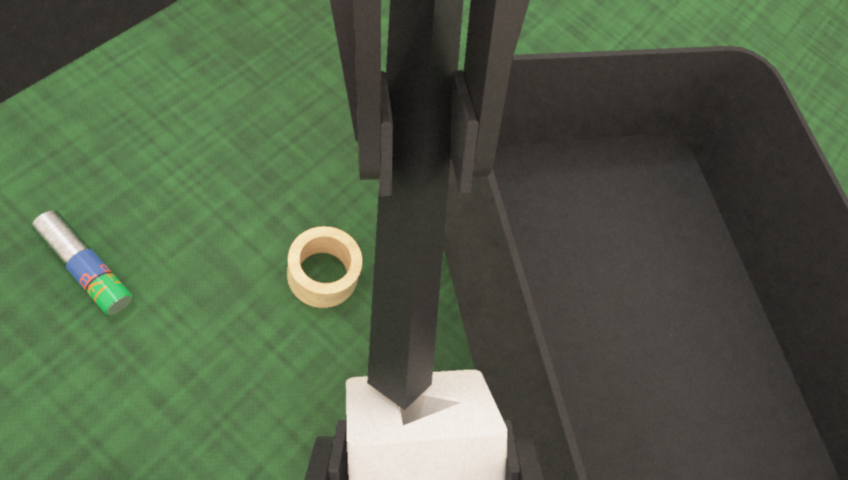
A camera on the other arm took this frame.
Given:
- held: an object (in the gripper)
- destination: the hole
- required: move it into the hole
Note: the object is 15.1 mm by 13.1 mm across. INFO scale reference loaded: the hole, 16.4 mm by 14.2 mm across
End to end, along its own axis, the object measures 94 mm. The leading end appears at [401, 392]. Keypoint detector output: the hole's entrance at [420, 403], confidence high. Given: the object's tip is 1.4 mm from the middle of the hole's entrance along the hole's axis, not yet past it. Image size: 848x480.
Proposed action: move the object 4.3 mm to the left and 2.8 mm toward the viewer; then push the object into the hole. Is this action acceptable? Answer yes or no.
No. That move goes the wrong way. Tilt the object's tail end 4.9 degrees to the left and 2.4 degrees toward the viewer, pivoting on its leading end. Twist it 29.6 degrees clockwise, as seen from its tail end. Move the object 4.3 mm to the right and 2.8 mm toward the viewer. Then push it straight in.

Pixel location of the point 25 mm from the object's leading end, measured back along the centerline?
[408, 285]

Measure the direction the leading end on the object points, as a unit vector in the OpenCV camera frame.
[-0.07, 0.97, 0.21]

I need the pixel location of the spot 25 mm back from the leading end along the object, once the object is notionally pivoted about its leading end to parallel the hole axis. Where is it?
[399, 286]

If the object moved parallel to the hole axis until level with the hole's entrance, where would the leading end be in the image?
[401, 397]
